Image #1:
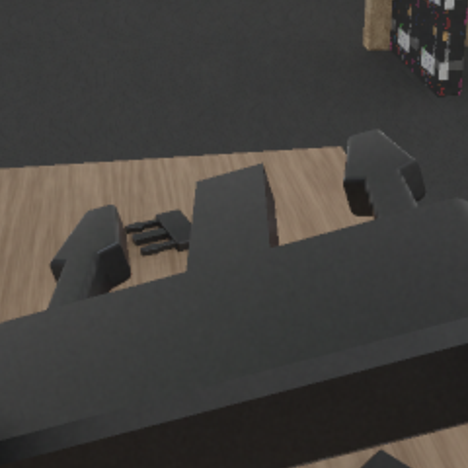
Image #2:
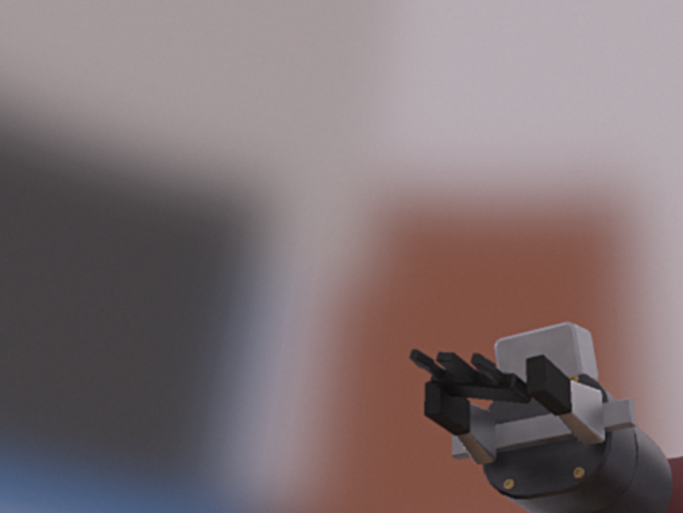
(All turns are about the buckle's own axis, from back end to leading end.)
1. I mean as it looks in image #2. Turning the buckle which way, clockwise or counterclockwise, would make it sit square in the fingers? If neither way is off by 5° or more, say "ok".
counterclockwise
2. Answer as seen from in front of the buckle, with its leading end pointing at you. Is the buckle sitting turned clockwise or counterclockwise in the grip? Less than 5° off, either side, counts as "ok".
clockwise
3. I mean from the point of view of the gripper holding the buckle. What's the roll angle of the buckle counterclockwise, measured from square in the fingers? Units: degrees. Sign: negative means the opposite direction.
17
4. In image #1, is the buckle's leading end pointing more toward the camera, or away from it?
away
